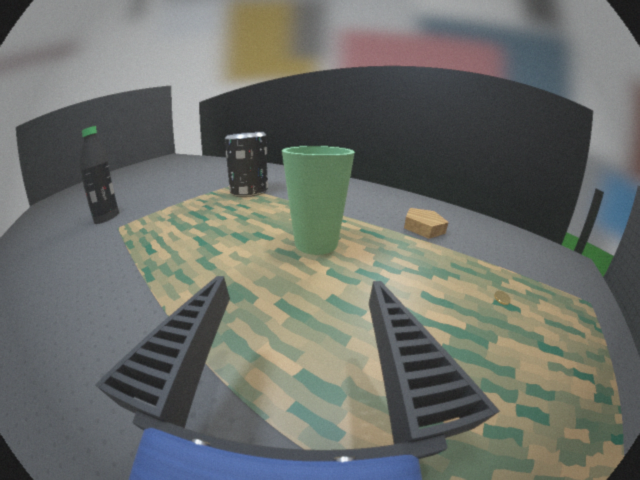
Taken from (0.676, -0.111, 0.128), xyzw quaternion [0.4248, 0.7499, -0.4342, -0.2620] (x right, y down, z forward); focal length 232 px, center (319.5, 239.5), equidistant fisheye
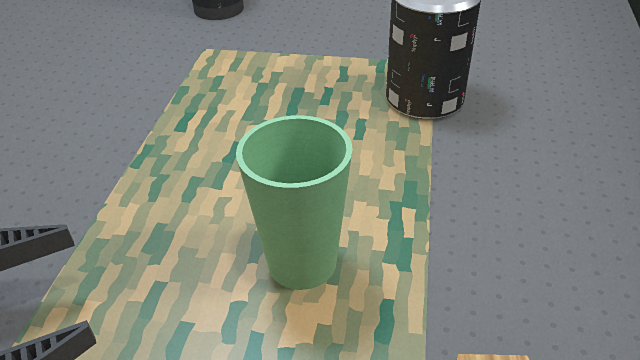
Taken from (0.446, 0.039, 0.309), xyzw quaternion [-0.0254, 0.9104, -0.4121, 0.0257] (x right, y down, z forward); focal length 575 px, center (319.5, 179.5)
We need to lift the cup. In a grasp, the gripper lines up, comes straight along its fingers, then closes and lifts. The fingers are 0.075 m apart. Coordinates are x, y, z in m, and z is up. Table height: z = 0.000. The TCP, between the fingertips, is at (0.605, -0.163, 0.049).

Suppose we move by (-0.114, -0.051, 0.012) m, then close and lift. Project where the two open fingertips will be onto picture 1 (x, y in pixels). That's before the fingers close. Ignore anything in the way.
(283, 192) and (361, 194)

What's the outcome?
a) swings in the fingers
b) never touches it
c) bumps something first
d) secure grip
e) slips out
d

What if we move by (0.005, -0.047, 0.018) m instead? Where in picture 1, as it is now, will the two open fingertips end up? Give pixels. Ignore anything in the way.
(169, 238) and (288, 241)

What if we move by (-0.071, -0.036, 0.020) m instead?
(263, 200) and (360, 202)

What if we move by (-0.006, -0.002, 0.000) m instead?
(232, 281) and (371, 285)

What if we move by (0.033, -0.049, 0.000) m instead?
(141, 282) and (253, 295)

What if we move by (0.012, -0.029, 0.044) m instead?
(161, 209) and (310, 207)

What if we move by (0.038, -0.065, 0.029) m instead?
(112, 237) and (214, 240)

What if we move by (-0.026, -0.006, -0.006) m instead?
(253, 269) and (373, 272)

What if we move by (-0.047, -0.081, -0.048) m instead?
(219, 268) and (295, 271)
